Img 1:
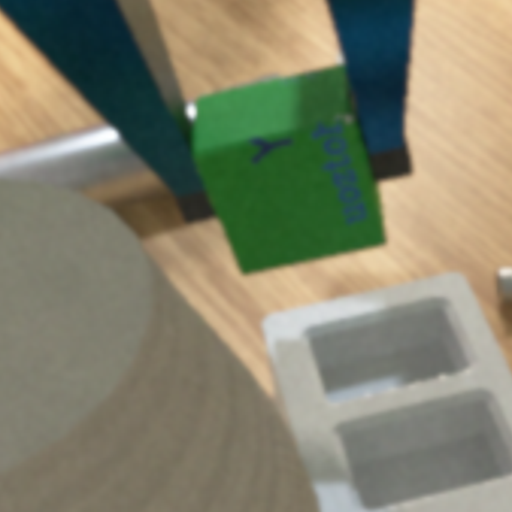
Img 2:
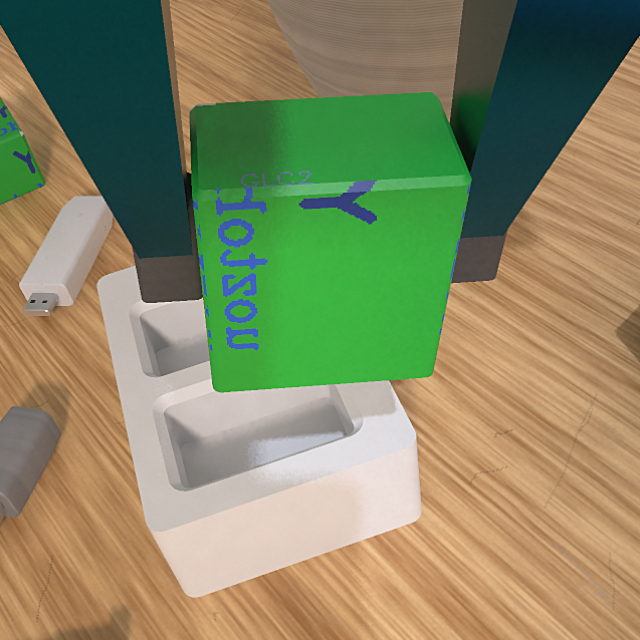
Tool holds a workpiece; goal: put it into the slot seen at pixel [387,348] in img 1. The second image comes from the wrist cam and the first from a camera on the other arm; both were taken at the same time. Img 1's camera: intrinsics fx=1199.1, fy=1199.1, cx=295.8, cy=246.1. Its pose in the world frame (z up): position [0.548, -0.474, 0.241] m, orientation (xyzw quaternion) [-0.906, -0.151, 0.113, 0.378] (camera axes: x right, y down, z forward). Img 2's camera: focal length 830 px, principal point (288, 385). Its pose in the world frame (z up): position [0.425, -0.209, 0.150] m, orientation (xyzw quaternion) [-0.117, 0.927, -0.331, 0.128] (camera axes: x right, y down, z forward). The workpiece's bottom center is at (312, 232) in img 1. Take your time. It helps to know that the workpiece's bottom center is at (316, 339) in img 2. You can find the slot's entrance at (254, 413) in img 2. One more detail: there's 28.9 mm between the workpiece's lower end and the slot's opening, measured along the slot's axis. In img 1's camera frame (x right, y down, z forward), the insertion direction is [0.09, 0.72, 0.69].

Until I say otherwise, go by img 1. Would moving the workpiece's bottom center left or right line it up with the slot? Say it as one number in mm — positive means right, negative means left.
+15.1
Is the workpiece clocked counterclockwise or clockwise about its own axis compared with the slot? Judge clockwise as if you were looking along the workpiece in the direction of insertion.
clockwise
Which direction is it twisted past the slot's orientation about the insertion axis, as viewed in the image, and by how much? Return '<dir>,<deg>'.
clockwise,11
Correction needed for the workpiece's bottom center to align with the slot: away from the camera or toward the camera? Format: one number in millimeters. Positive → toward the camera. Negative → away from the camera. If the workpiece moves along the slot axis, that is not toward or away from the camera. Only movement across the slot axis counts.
+11.2
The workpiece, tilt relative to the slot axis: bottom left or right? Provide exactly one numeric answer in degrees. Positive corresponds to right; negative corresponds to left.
+9
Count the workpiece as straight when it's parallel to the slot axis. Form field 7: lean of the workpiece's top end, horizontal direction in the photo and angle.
Left, 9°
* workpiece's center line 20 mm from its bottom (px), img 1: (290, 166)
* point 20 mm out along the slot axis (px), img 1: (384, 289)
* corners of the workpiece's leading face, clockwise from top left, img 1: (244, 220), (377, 191), (384, 246), (244, 276)
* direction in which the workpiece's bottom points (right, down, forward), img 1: [0.25, 0.71, 0.66]
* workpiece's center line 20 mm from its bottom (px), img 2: (320, 241)
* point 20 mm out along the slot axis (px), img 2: (232, 344)
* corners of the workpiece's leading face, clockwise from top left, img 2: (214, 305), (404, 292), (427, 376), (218, 392)
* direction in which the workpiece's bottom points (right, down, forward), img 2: [0.00, 0.65, 0.76]
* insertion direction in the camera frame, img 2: [0.16, 0.64, 0.75]
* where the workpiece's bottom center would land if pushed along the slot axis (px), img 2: (337, 446)
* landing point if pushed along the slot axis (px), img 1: (321, 319)
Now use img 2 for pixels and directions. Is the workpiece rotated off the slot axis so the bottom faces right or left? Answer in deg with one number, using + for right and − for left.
-9
